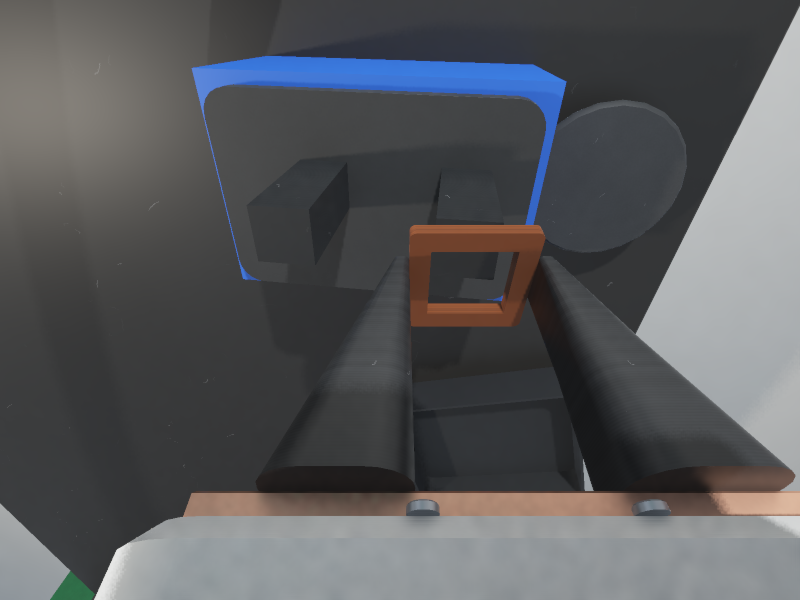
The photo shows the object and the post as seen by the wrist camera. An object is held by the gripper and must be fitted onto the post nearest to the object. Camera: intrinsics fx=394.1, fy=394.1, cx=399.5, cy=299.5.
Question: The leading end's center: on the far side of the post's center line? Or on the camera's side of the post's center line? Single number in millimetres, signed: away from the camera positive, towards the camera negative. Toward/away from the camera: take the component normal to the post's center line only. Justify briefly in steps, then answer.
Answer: Leading end at (468, 275), post at (466, 250)
Gap along the axis ≈ 15.8 mm
Pushed straight on, it lands at (467, 250)
Its miss has a component of 0.3 px away from the camera
Scale that way ≈ 2.69 px/mm
Offset = 0.3 / 2.69 = 0.1 mm
=> 0.1
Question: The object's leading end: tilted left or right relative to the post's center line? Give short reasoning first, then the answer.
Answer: Leading end at (468, 275)
10 mm back along its center line: (472, 298)
If it were straight, that would be at (468, 293)
The difference has a component of 3.5 px right
At about 3.63 px/mm, that's 3.5 / 3.63 = 1.0 mm
Its rear end leans asin(1.0 / 10) = 6° that way, so its leading end points left
=> left
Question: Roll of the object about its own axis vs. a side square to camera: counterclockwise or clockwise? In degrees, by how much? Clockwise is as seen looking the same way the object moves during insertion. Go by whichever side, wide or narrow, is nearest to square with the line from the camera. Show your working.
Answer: Across its leading end, its midline runs from (408, 275) to (527, 275)
Square to the camera, that would run from (410, 286) to (529, 263)
So it's rolled about 15° clockwise
=> 15° clockwise
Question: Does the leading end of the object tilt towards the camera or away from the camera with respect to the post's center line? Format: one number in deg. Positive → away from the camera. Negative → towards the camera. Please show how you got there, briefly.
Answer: If it were straight, the object would be seen about 31° from end-on
It's seen about 41° from end-on
Its rear end leans 41 - 31 = 10° away from the camera, so its leading end points towards the camera
=> -10
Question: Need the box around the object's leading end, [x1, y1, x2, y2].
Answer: [407, 224, 542, 316]
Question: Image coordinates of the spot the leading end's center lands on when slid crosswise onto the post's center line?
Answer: (466, 274)
